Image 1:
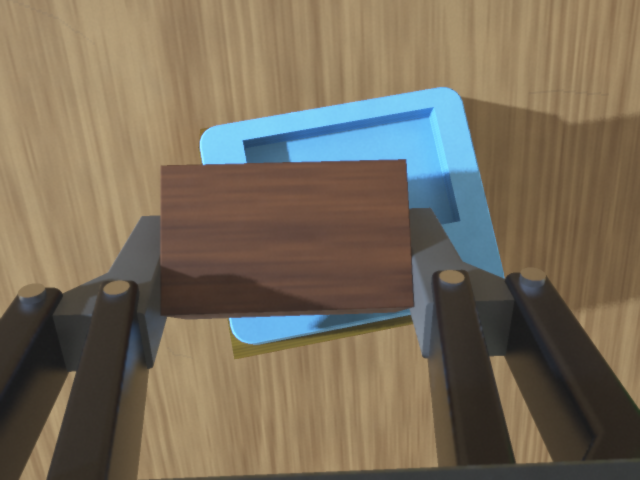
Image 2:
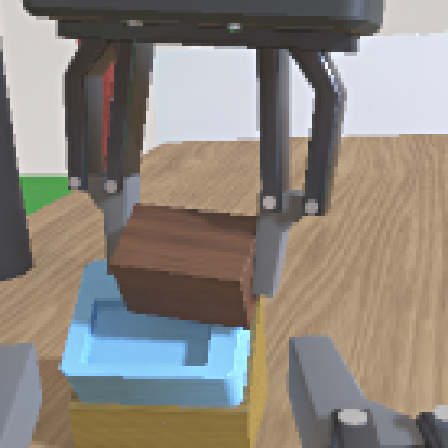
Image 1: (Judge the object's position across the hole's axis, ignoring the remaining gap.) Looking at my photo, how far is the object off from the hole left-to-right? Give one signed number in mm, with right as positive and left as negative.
-16 mm
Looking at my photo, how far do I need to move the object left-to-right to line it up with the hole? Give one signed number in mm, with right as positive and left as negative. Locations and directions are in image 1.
+16 mm
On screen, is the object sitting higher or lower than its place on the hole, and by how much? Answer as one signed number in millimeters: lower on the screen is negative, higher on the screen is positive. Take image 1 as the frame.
-20 mm
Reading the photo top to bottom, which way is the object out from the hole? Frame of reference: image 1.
Toward the bottom
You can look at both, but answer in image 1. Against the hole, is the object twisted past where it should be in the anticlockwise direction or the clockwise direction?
clockwise
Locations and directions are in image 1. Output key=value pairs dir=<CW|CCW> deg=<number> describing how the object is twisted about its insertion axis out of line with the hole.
dir=CW deg=9
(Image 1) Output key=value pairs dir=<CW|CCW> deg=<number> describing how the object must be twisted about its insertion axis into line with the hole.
dir=CCW deg=9
